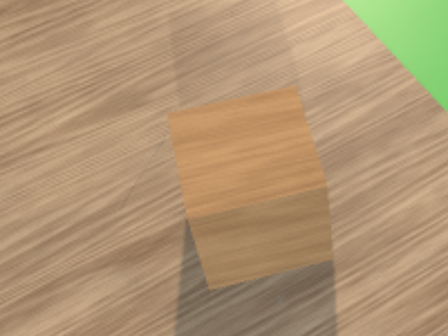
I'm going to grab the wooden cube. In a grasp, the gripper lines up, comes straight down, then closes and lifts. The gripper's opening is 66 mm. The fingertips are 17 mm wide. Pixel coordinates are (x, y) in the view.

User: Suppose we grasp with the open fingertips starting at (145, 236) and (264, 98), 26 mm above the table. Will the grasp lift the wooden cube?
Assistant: No
